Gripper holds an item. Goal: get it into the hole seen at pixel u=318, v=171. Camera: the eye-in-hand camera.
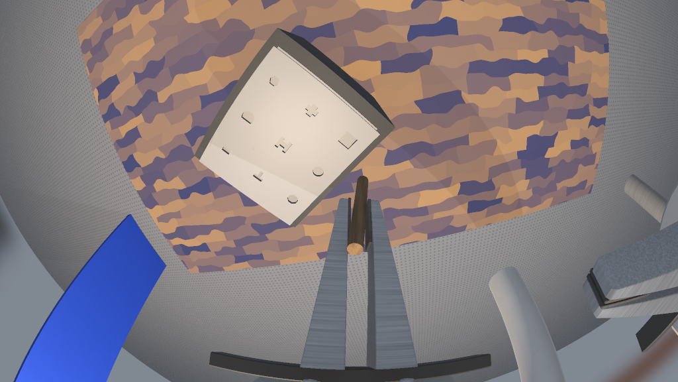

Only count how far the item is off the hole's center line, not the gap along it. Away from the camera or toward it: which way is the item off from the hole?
toward

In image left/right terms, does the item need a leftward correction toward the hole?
Yes

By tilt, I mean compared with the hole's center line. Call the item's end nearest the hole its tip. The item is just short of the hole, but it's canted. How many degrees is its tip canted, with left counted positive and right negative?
-7°
